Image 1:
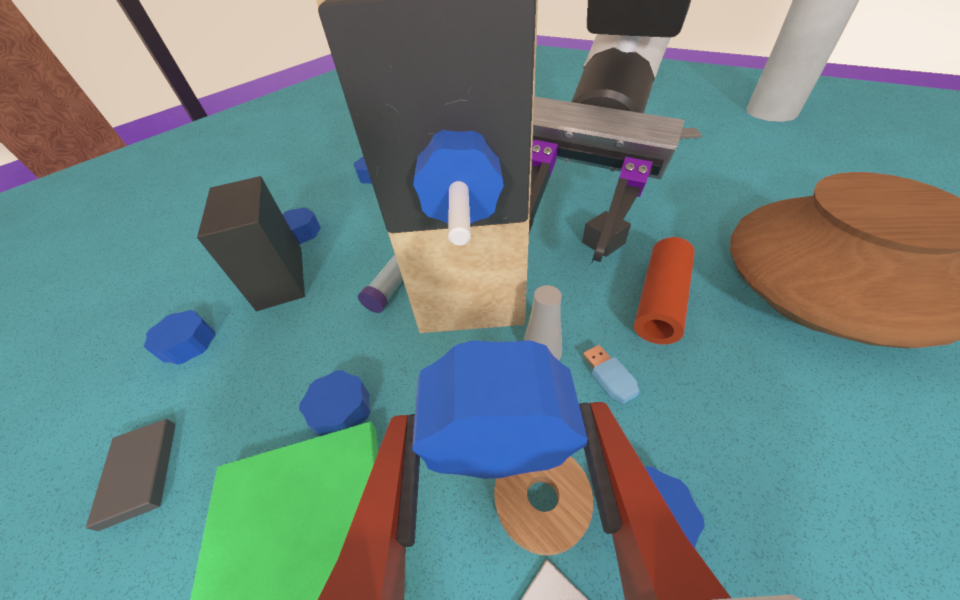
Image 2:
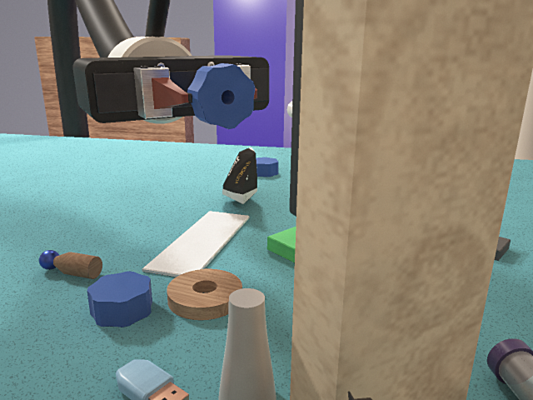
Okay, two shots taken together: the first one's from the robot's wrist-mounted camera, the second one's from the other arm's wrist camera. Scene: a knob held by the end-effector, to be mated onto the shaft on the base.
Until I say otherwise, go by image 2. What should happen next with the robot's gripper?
Move the knob 1.8 mm up in the image and 7.3 mm farther from the camera. Then guide it straight on.
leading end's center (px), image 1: [494, 381]
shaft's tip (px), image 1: [459, 238]
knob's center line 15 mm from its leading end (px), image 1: [499, 447]
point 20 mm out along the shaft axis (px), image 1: [460, 280]
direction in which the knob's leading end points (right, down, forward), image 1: [-0.05, -0.74, 0.68]
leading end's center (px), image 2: [227, 97]
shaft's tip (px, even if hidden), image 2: [293, 108]
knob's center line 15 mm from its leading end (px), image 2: [217, 94]
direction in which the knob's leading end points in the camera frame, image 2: [0.48, 0.29, -0.82]
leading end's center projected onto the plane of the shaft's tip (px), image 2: [278, 109]
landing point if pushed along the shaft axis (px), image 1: [482, 236]

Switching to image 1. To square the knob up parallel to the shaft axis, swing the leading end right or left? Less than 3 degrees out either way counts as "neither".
neither
